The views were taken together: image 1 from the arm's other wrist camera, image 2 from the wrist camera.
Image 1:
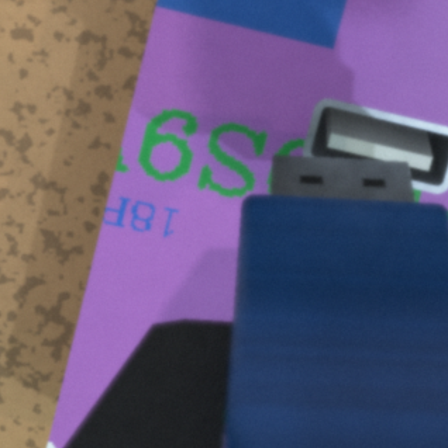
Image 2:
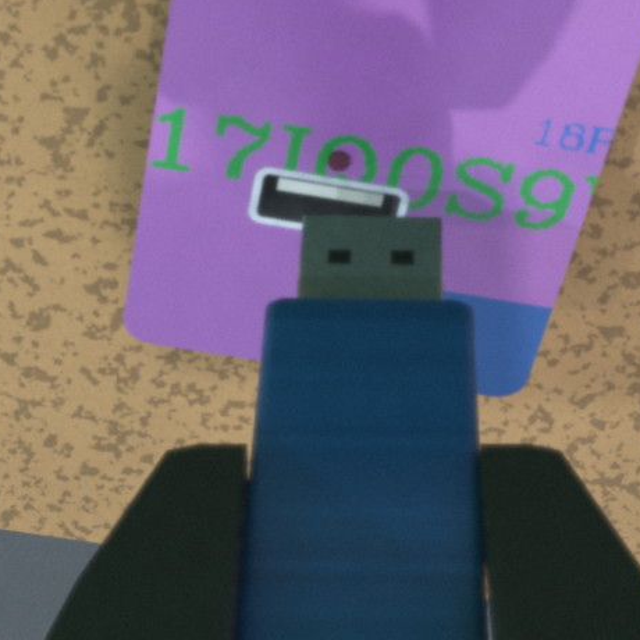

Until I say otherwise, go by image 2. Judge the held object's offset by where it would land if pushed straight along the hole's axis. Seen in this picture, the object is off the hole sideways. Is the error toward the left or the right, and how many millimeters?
Toward the right, 4.0 mm
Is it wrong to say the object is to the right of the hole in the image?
No
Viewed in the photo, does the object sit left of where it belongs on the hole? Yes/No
No
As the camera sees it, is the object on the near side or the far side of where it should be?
the near side
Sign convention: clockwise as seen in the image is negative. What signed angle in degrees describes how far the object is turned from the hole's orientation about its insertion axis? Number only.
11
